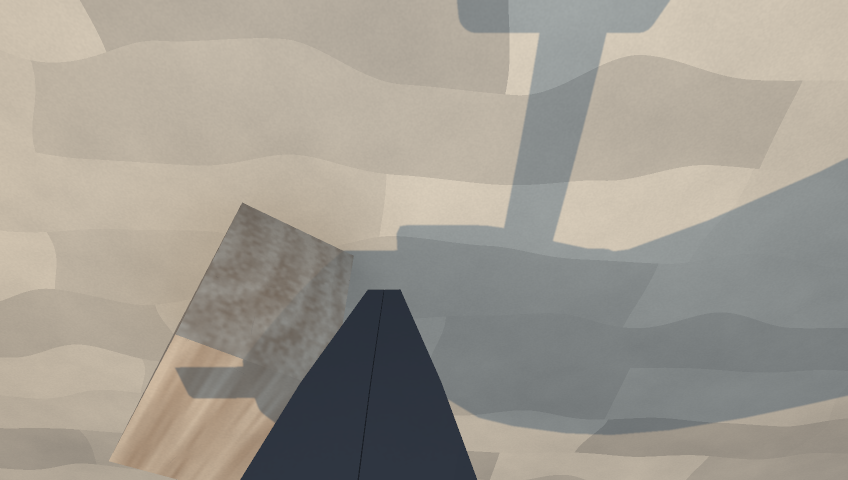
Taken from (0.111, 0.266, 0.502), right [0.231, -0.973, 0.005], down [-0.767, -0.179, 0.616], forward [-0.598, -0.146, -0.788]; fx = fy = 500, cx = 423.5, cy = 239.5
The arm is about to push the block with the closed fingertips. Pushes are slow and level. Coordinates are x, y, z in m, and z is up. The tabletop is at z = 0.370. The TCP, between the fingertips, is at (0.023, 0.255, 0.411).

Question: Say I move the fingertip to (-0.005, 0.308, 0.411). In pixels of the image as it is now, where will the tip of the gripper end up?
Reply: (172, 335)

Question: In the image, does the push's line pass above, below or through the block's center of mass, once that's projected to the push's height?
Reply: Above it

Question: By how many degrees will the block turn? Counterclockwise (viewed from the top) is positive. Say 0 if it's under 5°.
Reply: 34
